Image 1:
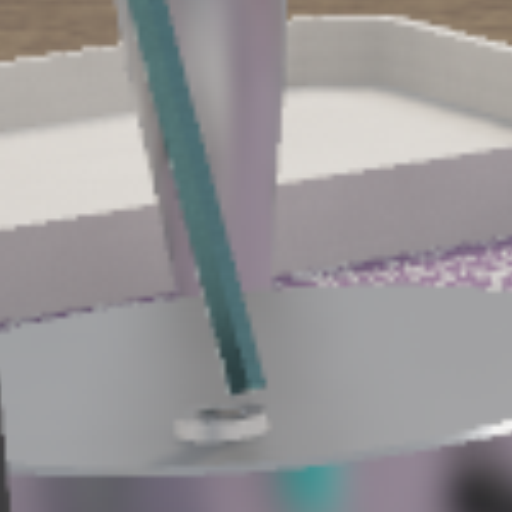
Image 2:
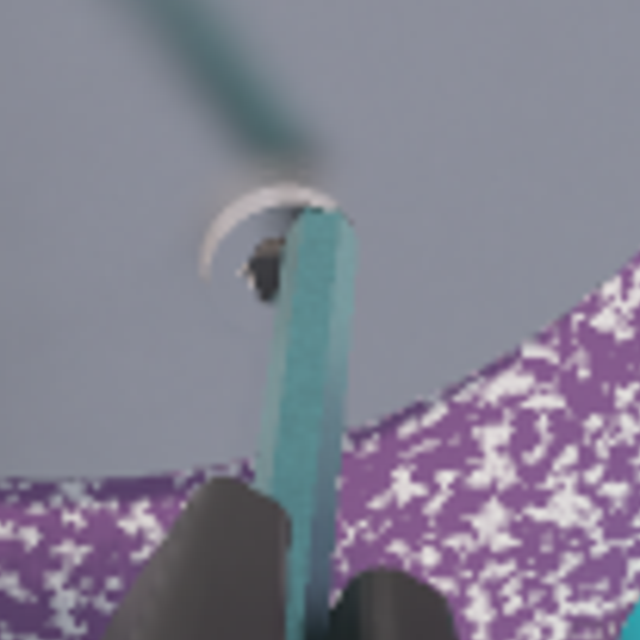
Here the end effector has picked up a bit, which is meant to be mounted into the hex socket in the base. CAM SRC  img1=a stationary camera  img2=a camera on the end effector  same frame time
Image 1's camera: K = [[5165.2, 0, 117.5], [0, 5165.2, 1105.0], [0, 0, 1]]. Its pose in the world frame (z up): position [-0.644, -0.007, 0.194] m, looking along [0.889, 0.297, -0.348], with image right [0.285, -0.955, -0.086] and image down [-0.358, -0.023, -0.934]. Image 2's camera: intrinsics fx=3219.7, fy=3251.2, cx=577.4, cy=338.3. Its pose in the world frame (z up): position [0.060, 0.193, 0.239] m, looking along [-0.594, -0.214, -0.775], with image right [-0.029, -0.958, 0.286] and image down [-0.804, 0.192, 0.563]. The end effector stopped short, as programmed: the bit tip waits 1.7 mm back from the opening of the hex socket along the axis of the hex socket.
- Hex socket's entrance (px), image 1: [220, 412]
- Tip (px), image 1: [247, 391]
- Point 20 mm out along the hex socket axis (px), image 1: [207, 244]
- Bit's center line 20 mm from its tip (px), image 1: [205, 226]
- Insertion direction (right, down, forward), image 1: [0.09, 0.93, 0.35]
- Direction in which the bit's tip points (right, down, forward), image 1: [0.26, 0.96, 0.07]
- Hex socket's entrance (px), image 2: [284, 270]
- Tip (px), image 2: [321, 237]
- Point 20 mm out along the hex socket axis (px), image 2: [350, 441]
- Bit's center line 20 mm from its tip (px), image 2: [308, 360]
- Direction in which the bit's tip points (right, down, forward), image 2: [-0.03, -0.41, 0.91]
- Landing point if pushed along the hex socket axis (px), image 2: [316, 223]
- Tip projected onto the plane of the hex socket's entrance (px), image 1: [249, 405]
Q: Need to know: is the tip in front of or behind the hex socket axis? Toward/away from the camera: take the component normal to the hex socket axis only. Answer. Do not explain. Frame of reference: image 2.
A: In front
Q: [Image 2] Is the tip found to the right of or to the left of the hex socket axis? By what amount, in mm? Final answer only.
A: 3.3 mm right
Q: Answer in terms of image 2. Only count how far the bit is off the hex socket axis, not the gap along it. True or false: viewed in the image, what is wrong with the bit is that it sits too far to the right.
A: True
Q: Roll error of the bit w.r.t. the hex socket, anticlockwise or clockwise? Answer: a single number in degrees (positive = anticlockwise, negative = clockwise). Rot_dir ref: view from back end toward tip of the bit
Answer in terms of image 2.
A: 2
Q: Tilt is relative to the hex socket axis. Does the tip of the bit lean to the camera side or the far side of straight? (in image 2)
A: It leans to the far side, by 15°.
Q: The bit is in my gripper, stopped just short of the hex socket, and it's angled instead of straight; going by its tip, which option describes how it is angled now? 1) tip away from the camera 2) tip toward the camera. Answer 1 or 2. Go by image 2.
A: 1
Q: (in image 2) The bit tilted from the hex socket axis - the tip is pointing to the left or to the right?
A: Right
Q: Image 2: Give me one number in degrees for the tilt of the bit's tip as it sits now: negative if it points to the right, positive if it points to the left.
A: -11°
